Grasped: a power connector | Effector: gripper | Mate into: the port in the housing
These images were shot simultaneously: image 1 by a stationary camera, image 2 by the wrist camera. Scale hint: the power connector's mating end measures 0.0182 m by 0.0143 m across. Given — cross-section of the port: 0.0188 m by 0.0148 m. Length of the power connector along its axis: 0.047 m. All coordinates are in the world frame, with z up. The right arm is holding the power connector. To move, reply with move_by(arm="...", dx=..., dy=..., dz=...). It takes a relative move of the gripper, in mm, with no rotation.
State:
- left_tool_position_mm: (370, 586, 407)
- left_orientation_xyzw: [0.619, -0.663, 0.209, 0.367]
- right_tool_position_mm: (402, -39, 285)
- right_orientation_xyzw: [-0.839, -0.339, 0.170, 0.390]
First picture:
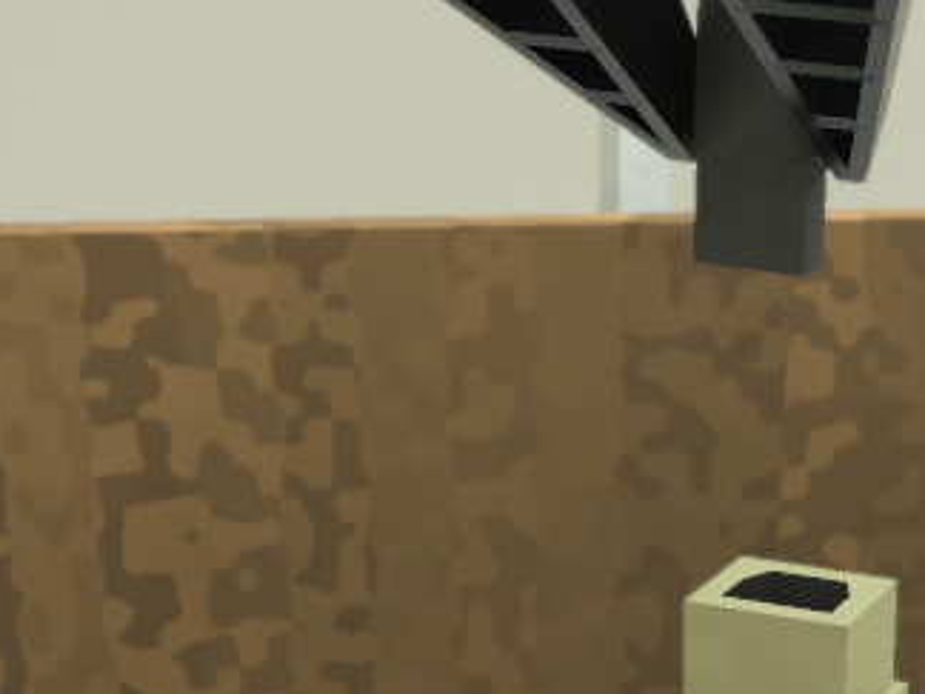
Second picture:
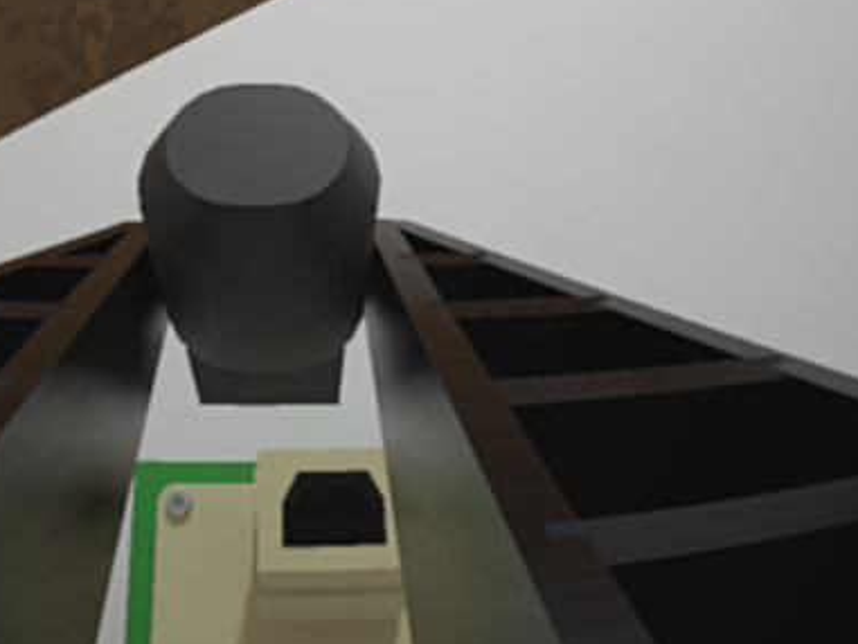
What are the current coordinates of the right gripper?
(402, -39, 285)
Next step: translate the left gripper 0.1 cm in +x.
move_by(arm="left", dx=1, dy=0, dz=0)
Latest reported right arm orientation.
[-0.839, -0.339, 0.170, 0.390]
